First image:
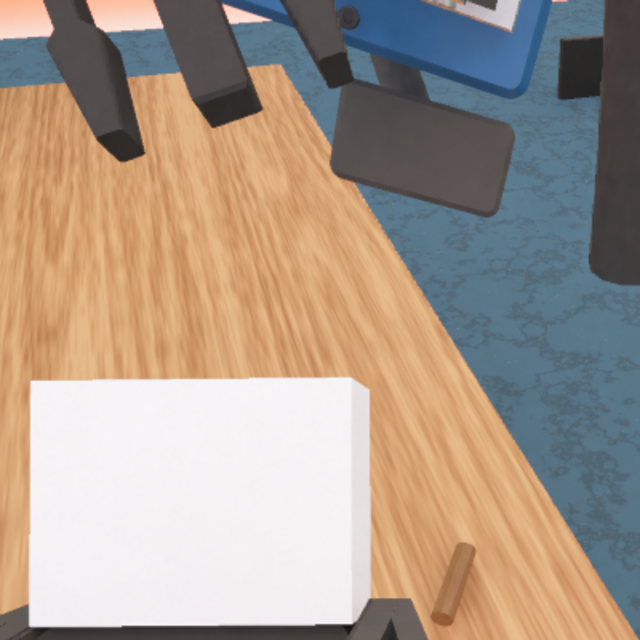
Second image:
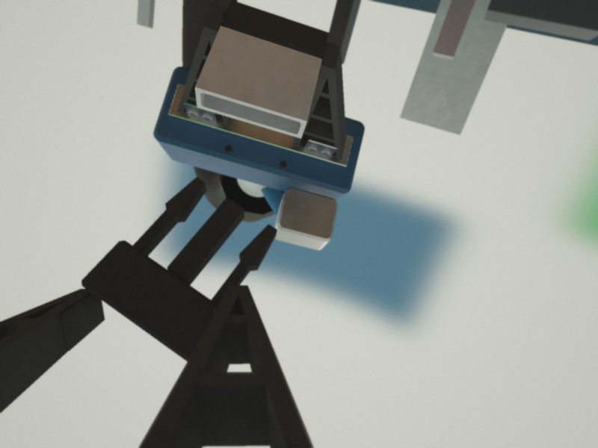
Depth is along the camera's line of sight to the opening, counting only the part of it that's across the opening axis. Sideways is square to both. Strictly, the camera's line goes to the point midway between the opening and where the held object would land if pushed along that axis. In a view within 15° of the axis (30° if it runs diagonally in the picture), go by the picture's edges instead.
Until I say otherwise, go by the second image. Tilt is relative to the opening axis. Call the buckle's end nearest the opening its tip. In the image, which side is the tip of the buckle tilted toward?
Right
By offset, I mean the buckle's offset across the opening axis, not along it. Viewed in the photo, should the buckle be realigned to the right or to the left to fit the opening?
Left
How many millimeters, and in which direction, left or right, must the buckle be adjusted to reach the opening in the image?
4.5 mm, left
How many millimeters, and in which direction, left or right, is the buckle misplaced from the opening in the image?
4.5 mm, right
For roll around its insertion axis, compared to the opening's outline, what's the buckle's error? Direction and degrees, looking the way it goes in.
Counterclockwise 4°
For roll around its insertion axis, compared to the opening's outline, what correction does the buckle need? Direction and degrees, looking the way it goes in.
Clockwise 4°
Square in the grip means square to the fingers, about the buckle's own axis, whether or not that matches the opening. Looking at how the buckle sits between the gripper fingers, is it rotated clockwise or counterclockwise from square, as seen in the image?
Clockwise
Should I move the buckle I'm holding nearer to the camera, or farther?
I should move it nearer.
